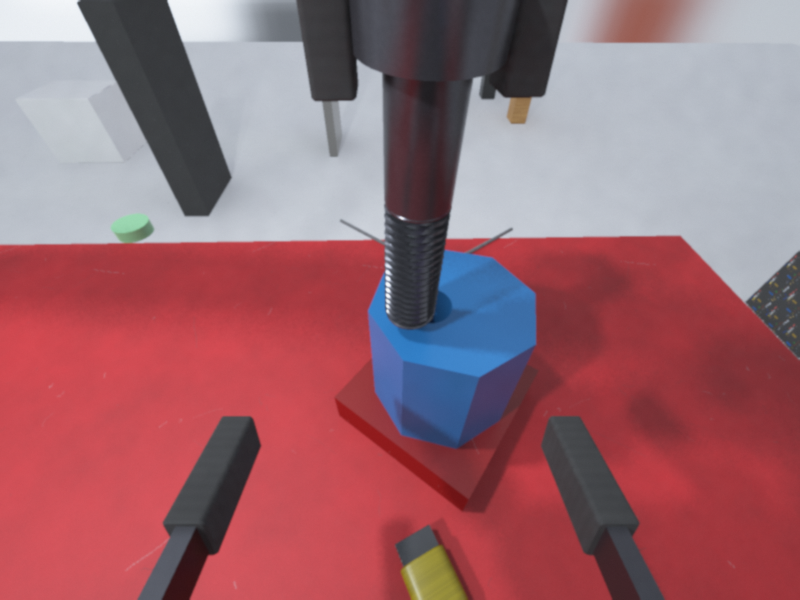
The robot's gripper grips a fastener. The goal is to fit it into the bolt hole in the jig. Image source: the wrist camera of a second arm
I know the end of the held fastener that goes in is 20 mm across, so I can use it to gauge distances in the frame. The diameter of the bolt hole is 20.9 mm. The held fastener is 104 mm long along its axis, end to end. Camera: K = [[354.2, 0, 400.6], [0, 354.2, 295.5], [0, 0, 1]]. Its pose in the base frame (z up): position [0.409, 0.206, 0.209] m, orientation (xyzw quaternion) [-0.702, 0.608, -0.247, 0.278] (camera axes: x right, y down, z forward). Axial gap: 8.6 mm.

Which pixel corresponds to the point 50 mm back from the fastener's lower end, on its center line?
(417, 209)

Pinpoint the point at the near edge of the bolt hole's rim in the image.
(427, 323)

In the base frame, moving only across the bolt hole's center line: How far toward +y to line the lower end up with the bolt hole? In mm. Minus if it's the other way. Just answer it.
-7.1

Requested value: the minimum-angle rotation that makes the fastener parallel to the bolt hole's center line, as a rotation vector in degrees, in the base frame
[-2, 5, 0]

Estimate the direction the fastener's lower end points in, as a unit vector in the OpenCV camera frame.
[-0.03, 0.62, 0.78]

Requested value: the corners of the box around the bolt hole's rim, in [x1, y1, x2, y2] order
[404, 288, 452, 323]

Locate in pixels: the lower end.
(409, 310)

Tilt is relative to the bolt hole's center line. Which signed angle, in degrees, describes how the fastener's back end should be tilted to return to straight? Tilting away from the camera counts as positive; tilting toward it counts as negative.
+5°

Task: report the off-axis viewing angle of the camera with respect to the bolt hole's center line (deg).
42°

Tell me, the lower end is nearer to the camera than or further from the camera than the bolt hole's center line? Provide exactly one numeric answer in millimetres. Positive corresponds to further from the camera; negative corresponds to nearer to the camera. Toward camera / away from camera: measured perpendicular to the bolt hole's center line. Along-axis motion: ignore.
-11.4

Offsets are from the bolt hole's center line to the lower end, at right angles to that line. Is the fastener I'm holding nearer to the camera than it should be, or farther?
It's nearer than it should be.

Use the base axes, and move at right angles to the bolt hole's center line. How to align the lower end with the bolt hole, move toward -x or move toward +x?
+x

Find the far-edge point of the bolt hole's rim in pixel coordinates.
(429, 288)

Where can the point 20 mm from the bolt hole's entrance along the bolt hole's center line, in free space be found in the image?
(431, 271)

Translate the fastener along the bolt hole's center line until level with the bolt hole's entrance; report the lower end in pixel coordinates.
(409, 323)

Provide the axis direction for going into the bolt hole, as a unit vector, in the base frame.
[0.00, 0.00, -1.00]

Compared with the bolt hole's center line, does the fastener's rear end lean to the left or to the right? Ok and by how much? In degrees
right, 1°

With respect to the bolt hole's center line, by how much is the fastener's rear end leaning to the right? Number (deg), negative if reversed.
1

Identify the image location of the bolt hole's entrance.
(428, 305)

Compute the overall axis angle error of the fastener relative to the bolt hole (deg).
5°
